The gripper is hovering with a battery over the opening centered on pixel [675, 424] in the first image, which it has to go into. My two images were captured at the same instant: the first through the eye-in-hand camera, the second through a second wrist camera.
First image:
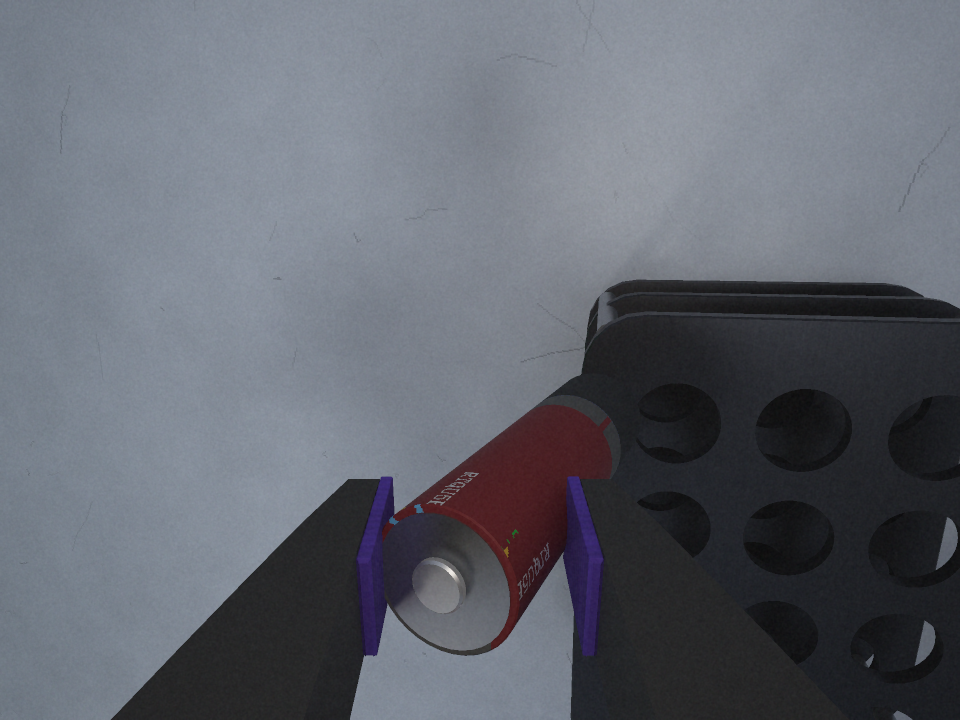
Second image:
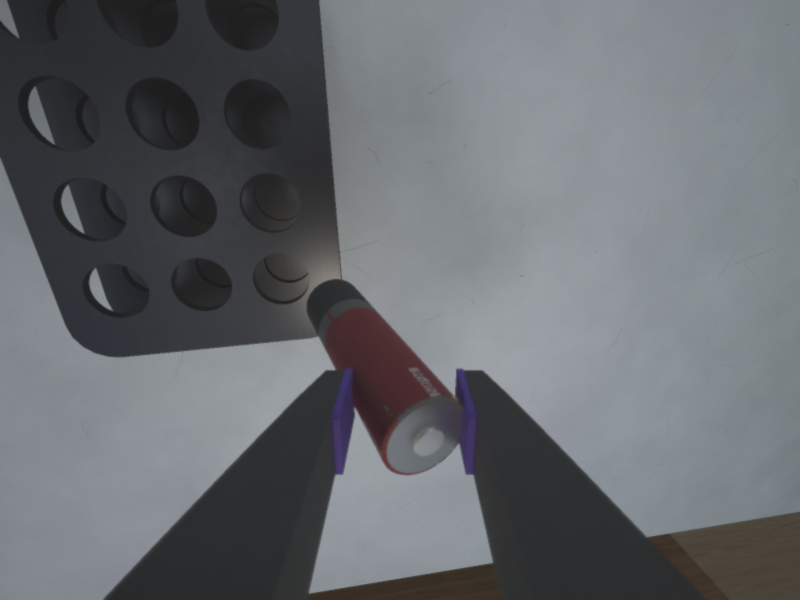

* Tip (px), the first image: [595, 416]
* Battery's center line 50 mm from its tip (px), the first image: [496, 523]
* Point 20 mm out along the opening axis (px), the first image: [686, 463]
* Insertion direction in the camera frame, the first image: [0.19, -0.28, 0.94]
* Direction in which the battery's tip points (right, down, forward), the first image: [0.43, -0.20, 0.88]
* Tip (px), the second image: [333, 304]
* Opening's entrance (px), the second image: [281, 279]
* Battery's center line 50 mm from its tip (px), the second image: [394, 391]
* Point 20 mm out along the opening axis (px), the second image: [274, 299]
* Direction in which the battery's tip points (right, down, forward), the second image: [-0.43, -0.38, 0.82]
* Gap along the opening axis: 13 mm
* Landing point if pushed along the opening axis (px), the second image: [333, 291]
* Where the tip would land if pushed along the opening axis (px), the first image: [596, 395]
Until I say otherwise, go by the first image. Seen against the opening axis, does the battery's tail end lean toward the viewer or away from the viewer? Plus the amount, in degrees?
Toward, 6°
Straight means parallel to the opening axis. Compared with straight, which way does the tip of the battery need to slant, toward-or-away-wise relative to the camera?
Toward the camera
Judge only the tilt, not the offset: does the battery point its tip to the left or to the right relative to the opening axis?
Right
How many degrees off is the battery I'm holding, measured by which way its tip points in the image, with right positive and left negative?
13°
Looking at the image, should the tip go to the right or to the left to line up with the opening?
Right
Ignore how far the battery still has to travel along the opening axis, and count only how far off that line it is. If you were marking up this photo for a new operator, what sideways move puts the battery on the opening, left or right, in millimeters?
Right, 16 mm
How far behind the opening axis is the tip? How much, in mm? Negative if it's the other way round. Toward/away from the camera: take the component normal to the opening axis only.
-9
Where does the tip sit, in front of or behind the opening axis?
In front
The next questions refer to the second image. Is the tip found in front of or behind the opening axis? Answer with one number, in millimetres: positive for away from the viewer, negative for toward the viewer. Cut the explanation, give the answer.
2
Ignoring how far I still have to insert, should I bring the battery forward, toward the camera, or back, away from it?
I should bring it forward.
